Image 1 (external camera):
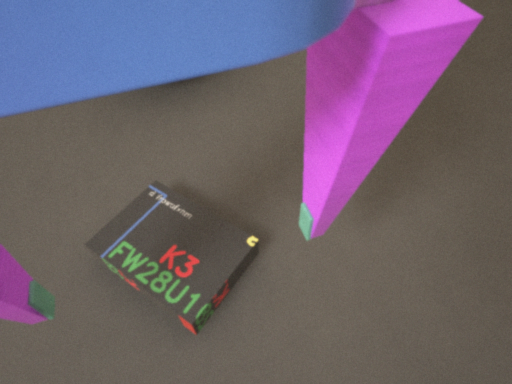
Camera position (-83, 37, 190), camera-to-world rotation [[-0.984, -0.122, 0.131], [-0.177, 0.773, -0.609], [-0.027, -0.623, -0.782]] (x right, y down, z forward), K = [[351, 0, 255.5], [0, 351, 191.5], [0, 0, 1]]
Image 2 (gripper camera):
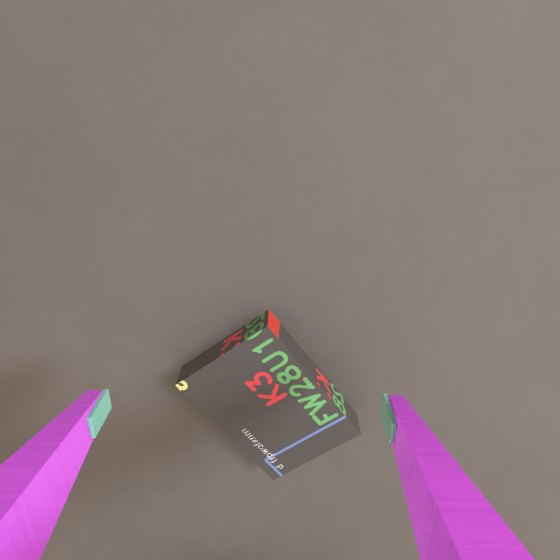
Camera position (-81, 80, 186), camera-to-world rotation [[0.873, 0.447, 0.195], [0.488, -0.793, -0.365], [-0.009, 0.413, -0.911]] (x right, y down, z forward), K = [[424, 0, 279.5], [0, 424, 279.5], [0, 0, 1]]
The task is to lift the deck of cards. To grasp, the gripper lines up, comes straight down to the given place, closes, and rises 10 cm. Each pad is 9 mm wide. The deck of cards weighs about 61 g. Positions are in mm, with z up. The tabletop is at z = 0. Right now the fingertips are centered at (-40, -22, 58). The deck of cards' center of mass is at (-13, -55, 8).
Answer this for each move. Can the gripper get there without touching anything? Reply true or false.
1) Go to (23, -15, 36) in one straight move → true
